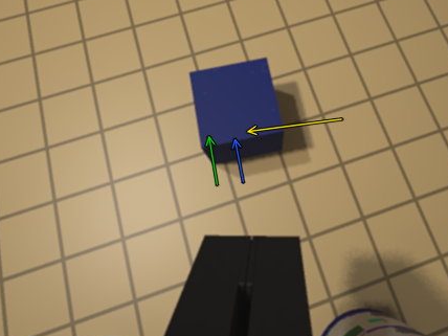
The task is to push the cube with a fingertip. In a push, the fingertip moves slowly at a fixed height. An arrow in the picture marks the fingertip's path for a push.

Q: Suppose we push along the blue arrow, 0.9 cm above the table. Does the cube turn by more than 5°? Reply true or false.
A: true
